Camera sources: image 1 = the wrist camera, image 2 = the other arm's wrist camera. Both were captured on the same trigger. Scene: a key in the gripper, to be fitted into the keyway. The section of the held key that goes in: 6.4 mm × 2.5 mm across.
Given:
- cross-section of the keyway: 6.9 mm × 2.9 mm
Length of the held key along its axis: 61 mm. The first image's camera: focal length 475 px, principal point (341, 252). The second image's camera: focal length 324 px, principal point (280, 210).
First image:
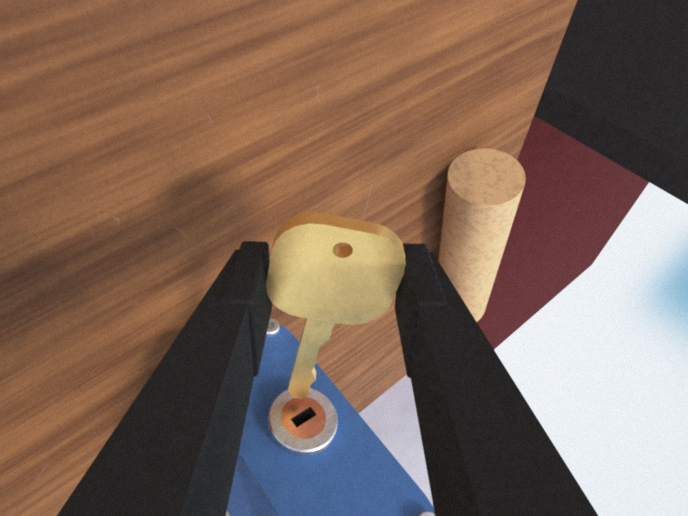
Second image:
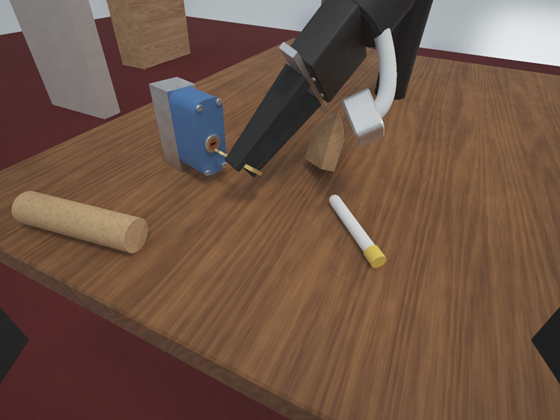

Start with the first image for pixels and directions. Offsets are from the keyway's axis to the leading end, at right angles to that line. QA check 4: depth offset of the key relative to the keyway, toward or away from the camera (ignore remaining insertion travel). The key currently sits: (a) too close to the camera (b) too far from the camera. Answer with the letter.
b

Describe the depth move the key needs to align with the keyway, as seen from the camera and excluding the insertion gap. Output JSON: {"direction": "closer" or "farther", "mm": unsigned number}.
{"direction": "closer", "mm": 3.7}

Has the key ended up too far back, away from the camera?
Yes

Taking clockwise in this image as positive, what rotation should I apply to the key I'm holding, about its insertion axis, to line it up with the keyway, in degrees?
-41.0°

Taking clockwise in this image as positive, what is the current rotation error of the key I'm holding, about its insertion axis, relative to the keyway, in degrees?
+41.0°

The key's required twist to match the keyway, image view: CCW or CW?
CCW

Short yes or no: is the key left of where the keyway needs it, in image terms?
Yes

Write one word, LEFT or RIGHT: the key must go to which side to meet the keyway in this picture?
RIGHT

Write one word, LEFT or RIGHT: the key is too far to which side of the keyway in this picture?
LEFT
